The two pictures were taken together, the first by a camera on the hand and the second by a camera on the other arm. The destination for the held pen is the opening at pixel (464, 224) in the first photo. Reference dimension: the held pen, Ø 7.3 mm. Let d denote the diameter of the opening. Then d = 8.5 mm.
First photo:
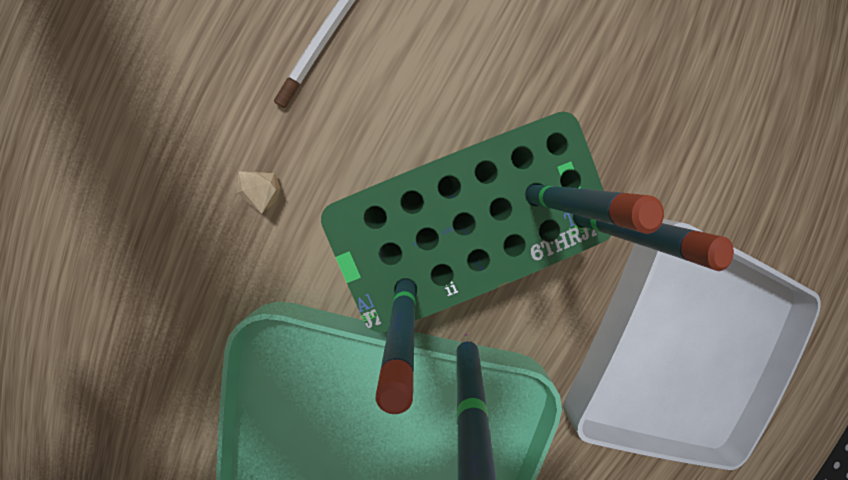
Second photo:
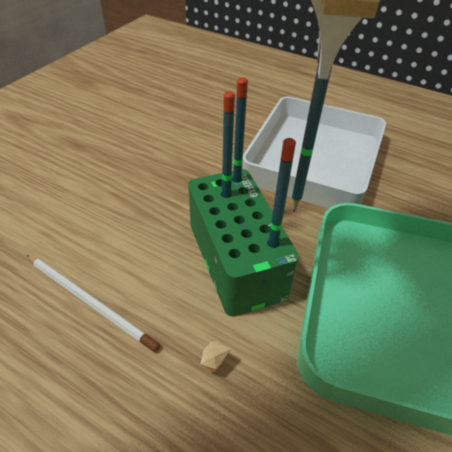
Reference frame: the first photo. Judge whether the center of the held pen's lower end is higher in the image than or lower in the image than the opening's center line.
lower
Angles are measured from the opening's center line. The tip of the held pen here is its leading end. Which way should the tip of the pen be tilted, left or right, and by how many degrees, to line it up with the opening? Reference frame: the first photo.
Left, 4 degrees
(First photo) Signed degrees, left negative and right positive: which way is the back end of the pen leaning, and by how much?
-4°
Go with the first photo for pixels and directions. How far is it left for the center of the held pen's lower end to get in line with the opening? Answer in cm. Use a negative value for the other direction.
0.05
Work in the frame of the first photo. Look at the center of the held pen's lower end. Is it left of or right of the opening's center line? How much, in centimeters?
right, 0.05 cm
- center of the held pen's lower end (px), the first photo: [466, 334]
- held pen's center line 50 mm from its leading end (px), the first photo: [471, 398]
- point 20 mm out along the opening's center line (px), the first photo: [470, 230]
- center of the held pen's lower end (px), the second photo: [293, 212]
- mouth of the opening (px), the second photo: [239, 219]
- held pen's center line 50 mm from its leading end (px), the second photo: [304, 160]
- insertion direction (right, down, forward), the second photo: [-0.01, 0.69, 0.73]
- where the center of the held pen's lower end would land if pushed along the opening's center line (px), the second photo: [291, 221]
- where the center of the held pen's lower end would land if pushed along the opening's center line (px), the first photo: [463, 326]
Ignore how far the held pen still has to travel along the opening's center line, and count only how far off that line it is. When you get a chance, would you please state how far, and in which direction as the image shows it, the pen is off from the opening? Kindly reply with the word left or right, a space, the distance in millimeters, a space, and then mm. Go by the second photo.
right 38.5 mm
